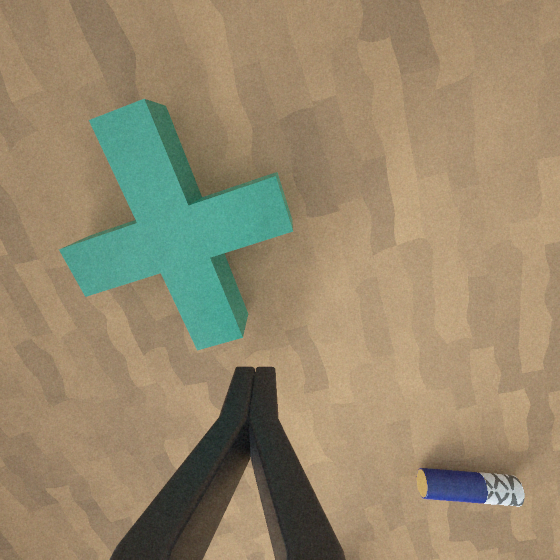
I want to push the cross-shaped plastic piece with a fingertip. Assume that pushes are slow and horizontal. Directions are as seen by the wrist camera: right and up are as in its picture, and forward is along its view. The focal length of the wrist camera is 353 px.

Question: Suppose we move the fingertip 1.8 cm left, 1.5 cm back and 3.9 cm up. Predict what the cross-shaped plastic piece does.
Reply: It slides along with almost no turn.

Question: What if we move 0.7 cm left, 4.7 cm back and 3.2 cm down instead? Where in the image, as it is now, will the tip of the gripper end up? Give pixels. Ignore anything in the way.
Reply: (223, 537)
